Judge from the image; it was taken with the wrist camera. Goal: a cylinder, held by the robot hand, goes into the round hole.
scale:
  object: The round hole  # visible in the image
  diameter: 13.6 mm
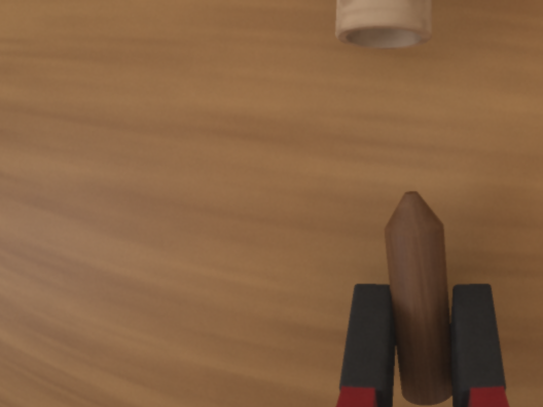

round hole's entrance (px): (383, 38)
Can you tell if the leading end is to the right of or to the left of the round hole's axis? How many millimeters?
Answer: right, 5 mm
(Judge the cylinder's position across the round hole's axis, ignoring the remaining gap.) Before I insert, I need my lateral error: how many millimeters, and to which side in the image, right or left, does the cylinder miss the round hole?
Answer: 5 mm, right
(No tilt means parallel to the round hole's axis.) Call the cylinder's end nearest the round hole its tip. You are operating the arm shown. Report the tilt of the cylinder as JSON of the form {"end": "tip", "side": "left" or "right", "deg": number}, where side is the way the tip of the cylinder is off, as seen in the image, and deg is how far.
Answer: {"end": "tip", "side": "left", "deg": 5}
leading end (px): (411, 192)
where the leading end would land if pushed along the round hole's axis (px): (411, 46)
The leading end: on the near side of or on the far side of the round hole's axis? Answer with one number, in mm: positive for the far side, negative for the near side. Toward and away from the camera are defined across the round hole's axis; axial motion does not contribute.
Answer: +6
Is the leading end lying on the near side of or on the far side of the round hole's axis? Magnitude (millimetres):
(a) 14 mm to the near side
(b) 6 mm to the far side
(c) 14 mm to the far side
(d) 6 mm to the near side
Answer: b
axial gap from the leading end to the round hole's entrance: 28 mm
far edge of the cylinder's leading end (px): (410, 191)
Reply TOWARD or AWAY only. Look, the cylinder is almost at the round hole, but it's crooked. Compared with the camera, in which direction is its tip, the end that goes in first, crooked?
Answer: TOWARD
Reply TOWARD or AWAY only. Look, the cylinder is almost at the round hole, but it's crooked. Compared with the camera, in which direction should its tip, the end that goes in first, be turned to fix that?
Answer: AWAY
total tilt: 10°
